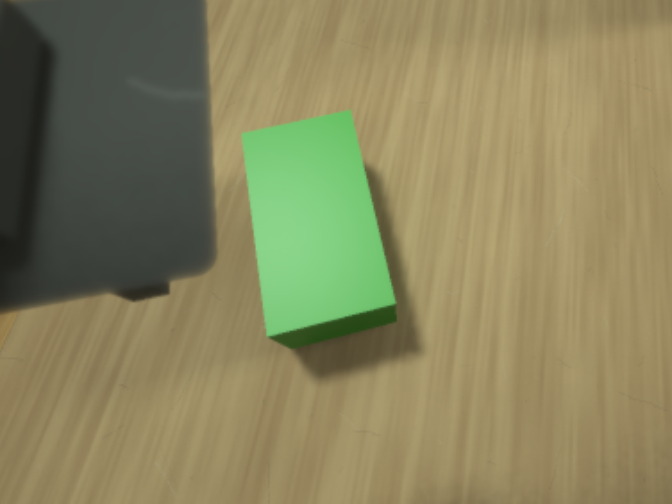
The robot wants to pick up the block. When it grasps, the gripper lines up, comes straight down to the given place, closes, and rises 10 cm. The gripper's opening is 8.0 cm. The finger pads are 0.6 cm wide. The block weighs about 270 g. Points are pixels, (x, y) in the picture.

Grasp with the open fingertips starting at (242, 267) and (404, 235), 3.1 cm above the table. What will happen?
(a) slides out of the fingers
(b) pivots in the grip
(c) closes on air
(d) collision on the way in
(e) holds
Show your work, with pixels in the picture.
Way in: clear.
The fingers overlap it by 2.7 cm from their tips.
Width at the pads: 5.4 cm
Once gripped, the pads press on it head-on.
Weight: about 270 g
Center of mass: (320, 230), 1.2 cm horizontally from the middle of where it's gripped
The pads can hold that.
Answer: e
